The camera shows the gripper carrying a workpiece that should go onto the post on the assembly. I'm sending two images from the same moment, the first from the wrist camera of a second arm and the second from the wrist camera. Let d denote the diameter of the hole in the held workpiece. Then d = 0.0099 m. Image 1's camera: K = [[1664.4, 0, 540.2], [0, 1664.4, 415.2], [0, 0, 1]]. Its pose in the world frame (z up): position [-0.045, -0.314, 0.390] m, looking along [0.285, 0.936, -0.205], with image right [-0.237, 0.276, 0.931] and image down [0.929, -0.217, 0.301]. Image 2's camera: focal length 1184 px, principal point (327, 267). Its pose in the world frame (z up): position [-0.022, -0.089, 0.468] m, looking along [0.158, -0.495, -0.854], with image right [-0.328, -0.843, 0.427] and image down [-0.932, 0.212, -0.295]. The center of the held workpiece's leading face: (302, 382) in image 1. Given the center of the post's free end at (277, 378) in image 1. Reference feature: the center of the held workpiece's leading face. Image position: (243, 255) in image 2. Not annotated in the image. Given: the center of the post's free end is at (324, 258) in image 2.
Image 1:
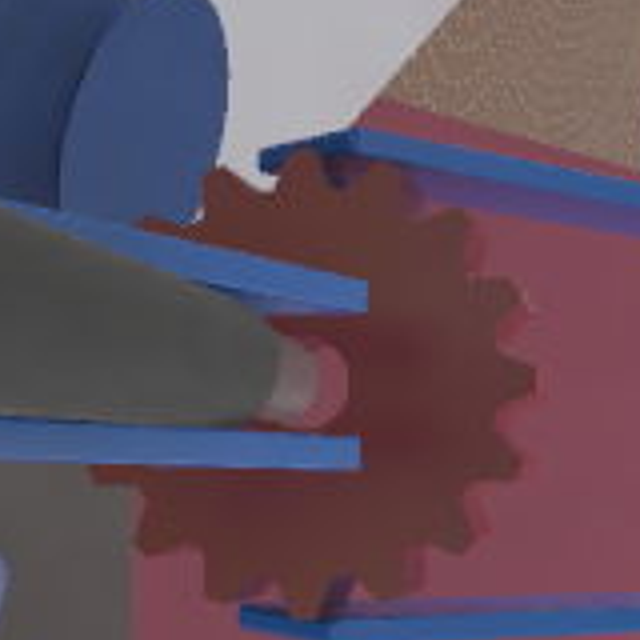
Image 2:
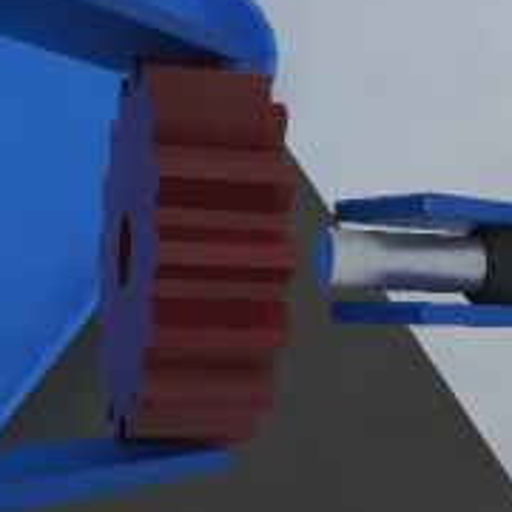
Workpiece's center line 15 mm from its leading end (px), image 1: (331, 390)
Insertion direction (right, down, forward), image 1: [-0.08, -0.03, -1.00]
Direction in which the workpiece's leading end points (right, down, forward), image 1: [-0.08, -0.03, -1.00]
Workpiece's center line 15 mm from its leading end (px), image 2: (129, 250)
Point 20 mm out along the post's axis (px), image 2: (178, 251)
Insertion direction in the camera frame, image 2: [0.95, 0.04, 0.32]
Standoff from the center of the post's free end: 11.3 mm
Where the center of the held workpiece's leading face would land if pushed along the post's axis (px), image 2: (324, 259)
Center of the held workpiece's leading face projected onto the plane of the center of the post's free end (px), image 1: (276, 376)
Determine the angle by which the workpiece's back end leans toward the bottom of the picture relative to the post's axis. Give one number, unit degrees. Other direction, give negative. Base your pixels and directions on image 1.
0
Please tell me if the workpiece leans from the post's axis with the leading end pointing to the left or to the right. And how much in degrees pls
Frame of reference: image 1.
0°
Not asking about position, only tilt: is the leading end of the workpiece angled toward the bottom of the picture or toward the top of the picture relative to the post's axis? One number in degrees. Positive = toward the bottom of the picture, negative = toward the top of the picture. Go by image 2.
0
